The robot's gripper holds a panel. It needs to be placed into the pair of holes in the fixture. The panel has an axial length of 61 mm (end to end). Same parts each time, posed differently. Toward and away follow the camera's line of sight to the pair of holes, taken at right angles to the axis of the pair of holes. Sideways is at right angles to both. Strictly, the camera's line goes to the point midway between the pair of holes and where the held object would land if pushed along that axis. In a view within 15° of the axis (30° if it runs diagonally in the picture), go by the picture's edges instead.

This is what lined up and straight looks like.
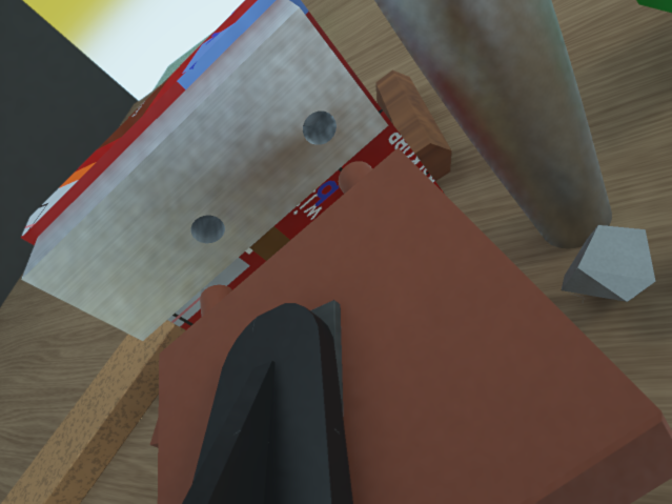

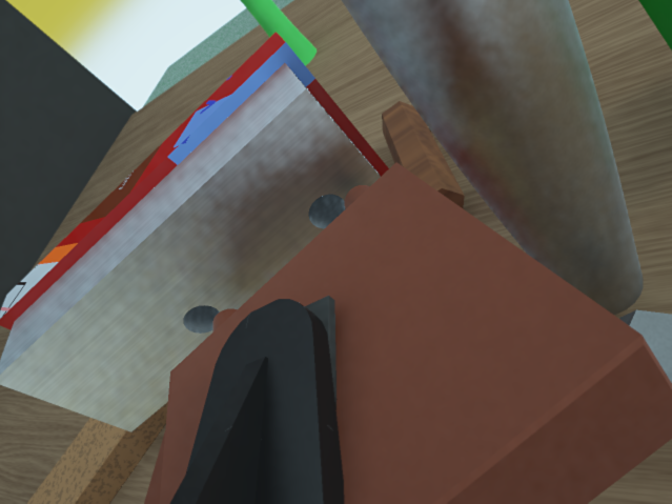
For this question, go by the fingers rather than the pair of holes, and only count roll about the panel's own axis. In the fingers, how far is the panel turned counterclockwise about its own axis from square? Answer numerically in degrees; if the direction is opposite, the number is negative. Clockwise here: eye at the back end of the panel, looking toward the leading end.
0
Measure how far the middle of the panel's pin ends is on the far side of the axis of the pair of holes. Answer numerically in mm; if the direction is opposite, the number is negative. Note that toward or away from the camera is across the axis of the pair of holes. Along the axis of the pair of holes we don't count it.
-2.5
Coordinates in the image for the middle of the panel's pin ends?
(293, 262)
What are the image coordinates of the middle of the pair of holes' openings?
(263, 267)

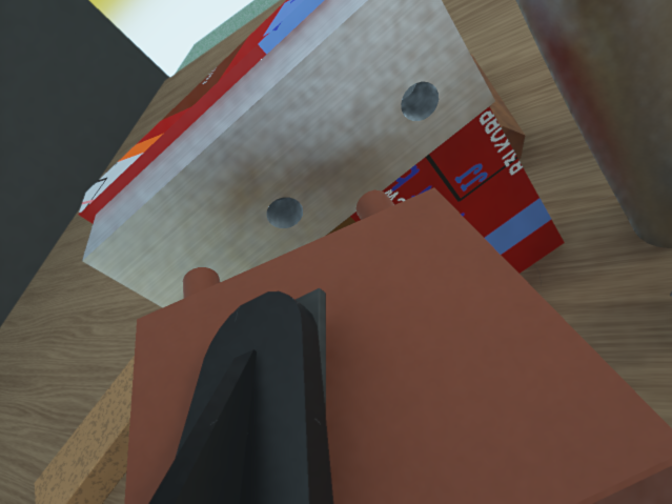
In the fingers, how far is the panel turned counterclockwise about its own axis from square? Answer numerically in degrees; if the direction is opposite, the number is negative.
-20
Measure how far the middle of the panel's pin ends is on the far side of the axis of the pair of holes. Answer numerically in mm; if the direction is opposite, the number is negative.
4.3
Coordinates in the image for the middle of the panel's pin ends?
(287, 241)
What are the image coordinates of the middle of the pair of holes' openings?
(349, 159)

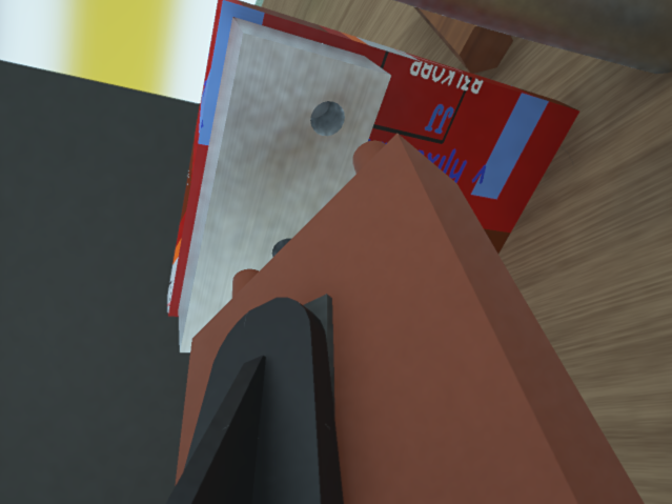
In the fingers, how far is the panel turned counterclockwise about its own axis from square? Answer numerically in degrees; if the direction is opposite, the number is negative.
11
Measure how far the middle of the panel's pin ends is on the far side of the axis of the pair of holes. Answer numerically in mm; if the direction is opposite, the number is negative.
-8.3
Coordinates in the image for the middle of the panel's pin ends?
(305, 223)
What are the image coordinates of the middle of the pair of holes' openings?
(305, 190)

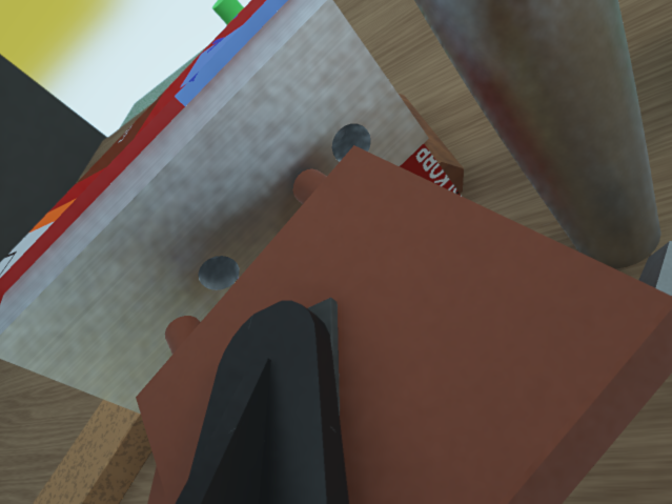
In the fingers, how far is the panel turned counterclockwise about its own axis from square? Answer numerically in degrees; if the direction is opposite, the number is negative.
0
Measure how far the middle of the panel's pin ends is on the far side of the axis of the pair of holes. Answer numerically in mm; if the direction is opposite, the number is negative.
3.4
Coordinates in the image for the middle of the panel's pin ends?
(245, 257)
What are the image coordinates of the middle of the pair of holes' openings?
(284, 210)

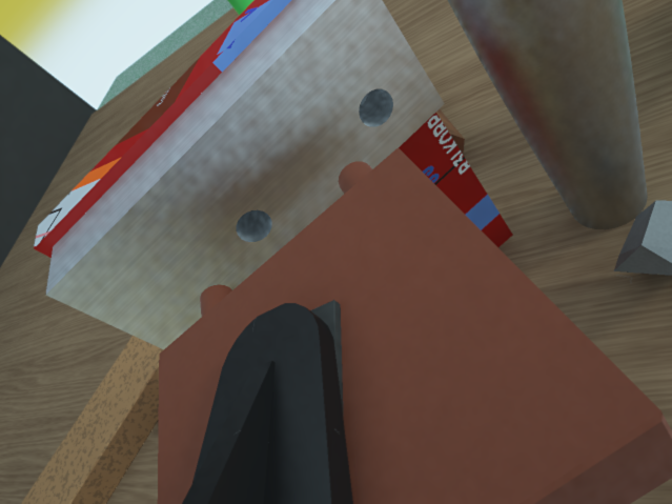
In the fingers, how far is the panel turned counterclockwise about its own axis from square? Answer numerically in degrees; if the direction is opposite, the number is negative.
0
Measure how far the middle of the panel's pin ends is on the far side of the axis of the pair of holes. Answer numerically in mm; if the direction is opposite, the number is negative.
0.7
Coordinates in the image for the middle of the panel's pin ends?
(283, 238)
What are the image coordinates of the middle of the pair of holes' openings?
(314, 168)

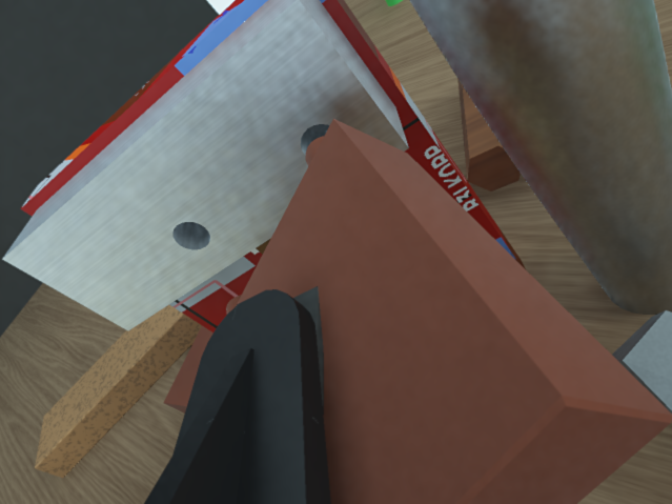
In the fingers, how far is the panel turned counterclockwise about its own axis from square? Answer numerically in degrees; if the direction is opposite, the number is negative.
22
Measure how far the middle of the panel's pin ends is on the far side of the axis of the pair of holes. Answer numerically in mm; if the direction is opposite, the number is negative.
1.5
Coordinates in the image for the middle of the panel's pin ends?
(279, 235)
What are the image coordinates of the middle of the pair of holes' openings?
(252, 193)

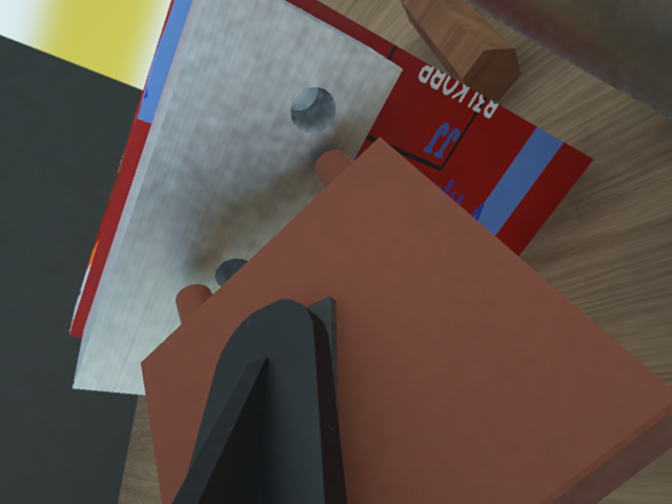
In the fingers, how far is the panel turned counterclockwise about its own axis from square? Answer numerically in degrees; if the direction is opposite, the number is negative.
0
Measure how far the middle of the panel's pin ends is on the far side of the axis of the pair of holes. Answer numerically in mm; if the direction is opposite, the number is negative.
4.5
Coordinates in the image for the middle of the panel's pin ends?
(260, 232)
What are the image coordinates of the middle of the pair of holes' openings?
(271, 199)
